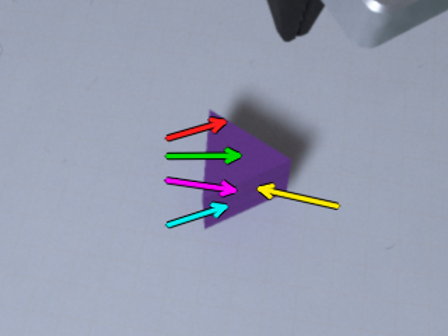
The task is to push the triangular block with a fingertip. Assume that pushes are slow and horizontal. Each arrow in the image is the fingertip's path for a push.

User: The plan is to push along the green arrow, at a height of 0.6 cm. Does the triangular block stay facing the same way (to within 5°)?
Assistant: No
